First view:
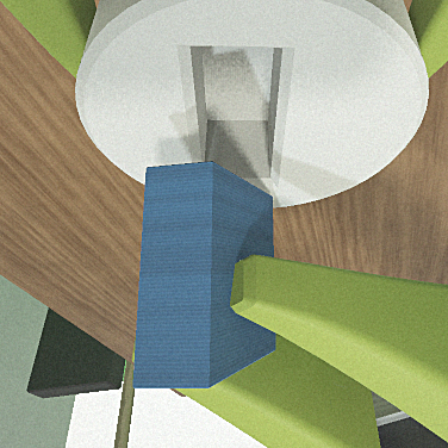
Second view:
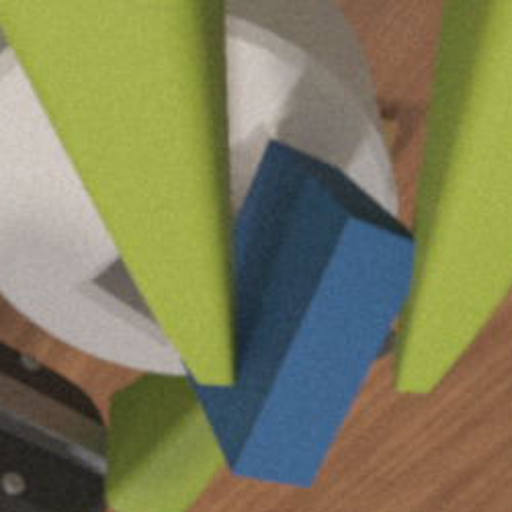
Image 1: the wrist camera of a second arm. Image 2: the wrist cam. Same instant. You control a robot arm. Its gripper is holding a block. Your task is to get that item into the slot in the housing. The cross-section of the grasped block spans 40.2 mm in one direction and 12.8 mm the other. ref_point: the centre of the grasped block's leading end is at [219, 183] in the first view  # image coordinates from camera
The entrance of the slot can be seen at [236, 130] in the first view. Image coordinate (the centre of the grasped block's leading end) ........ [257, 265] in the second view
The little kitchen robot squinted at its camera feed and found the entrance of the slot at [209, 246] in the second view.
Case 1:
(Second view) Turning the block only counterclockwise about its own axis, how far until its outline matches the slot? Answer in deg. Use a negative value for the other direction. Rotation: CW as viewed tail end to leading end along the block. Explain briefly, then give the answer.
Across its leading end, its midline runs from [214, 366] to [304, 152]
Matched to the slot, that would run from [181, 352] to [336, 173]
So it's rolled about 19° counterclockwise
Answer: -19
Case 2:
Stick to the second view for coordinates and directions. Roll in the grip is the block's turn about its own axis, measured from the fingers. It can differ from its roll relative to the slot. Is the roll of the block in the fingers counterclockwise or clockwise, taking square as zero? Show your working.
Across its leading end, its midline runs from [214, 366] to [304, 152]
Square in the fingers, that would run from [257, 368] to [256, 142]
So it's rolled about 23° clockwise
Answer: clockwise
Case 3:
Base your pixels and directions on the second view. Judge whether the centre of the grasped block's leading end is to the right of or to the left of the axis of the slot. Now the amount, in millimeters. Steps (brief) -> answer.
Leading end at [257, 265], slot at [209, 246]
Gap along the axis ≈ 8.7 mm
Pushed straight in, it lands at [255, 233]
Its miss has a component of 46.3 px right
Scale that way ≈ 5.81 px/mm
Offset = 46.3 / 5.81 = 8.0 mm
Answer: 8.0 mm right
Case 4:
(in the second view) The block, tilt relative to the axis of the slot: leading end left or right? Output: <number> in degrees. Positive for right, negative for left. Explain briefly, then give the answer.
Leading end at [257, 265]
30 mm back along its center line: [315, 346]
If it were straight, that would be at [263, 395]
The difference has a component of 50.7 px right
At about 6.96 px/mm, that's 50.7 / 6.96 = 7.3 mm
Its tail end leans asin(7.3 / 30) = 14° that way, so its leading end points left
Answer: -14
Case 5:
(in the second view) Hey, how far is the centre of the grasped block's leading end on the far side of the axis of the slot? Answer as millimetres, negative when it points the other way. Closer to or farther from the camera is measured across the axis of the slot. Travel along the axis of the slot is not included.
-3.1
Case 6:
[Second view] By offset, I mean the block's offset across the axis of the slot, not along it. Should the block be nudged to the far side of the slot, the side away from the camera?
Yes
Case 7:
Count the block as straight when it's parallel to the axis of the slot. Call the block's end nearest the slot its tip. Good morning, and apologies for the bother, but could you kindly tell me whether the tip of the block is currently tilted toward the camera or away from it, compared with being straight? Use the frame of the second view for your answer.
Away
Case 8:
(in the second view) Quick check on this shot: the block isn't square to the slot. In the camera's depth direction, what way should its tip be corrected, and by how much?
Toward the camera, 16°
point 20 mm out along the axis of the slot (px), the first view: [235, 212]
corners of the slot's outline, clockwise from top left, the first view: [189, 53], [283, 55], [270, 184], [203, 185]
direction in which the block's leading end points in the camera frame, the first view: [-0.04, -0.95, 0.31]
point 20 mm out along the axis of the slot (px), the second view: [208, 323]
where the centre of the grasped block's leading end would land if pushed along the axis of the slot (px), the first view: [221, 151]
